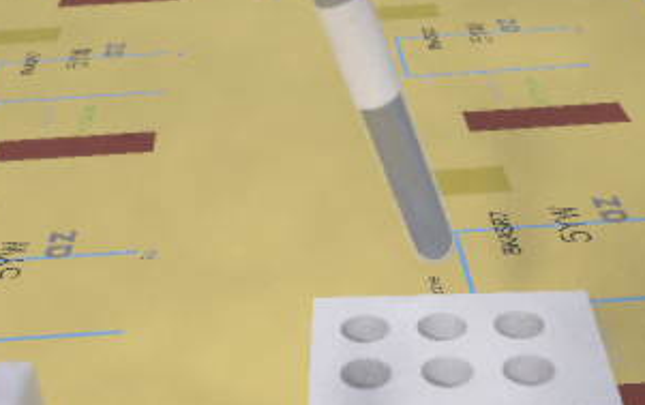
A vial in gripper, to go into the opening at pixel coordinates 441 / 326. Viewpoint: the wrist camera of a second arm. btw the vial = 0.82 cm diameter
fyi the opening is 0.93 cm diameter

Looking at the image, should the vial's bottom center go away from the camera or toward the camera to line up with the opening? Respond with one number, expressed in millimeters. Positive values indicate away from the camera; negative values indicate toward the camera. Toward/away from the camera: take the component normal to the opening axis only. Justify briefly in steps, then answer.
Bottom at (439, 258), opening at (441, 326)
Gap along the axis ≈ 11.0 mm
Pushed straight in, it lands at (438, 308)
Its miss has a component of 18.0 px away from the camera
Scale that way ≈ 2.92 px/mm
Offset = 18.0 / 2.92 = 6.2 mm
Answer: -6.2

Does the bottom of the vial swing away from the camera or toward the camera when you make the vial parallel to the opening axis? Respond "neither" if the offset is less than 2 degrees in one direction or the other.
toward

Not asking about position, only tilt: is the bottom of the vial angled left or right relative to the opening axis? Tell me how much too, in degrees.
right, 17 degrees

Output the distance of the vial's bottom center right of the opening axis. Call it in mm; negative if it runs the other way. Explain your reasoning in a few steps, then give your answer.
Bottom at (439, 258), opening at (441, 326)
Gap along the axis ≈ 11.0 mm
Pushed straight in, it lands at (438, 308)
Its miss has a component of 3.8 px left
Scale that way ≈ 5.35 px/mm
Offset = 3.8 / 5.35 = 0.7 mm
Answer: -0.7

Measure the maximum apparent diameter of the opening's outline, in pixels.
50 px

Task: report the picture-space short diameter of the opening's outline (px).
28 px

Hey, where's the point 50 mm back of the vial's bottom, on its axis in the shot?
(347, 16)

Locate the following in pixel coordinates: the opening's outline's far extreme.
(442, 313)

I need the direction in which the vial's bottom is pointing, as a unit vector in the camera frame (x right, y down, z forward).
[0.36, 0.63, 0.69]

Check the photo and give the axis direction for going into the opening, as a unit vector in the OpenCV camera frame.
[0.05, 0.78, 0.62]

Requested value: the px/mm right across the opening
5.4

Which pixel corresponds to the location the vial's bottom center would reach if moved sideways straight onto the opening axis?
(443, 275)
